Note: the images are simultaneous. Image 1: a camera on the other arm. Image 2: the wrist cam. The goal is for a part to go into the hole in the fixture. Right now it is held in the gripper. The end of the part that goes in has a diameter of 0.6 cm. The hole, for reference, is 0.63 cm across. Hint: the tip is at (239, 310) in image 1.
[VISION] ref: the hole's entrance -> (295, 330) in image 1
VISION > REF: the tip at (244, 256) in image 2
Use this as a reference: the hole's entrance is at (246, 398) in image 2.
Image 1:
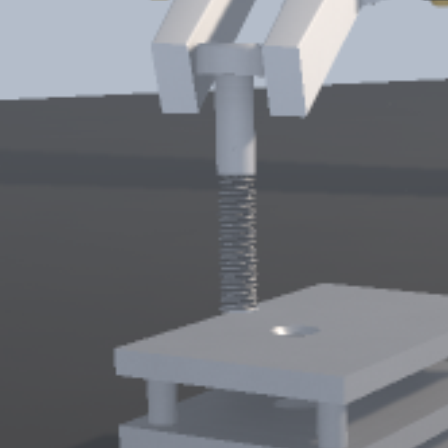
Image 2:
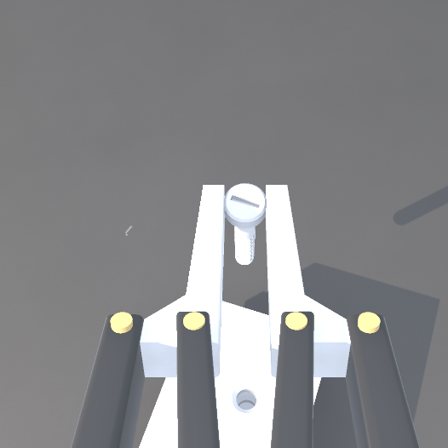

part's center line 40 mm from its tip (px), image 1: (233, 46)
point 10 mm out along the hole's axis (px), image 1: (294, 276)
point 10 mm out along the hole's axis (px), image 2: (246, 389)
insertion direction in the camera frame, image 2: [0.00, 0.46, 0.89]
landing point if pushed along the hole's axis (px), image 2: (244, 271)
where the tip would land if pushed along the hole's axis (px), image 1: (241, 384)
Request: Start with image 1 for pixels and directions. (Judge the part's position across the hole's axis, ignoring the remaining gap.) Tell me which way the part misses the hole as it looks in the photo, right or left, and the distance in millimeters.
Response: Left, 9 millimeters
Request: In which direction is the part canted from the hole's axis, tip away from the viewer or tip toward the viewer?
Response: toward
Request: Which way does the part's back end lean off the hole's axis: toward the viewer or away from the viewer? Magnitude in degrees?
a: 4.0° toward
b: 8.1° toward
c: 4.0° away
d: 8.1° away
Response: c
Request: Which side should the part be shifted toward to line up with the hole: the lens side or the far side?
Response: the far side
